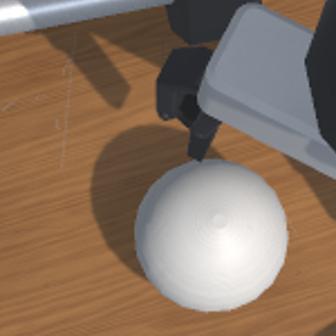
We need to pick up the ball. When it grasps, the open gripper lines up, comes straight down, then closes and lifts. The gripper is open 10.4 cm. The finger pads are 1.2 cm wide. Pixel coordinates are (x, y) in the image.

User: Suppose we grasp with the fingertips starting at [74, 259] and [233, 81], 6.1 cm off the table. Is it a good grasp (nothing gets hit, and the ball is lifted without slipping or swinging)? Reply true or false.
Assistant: false
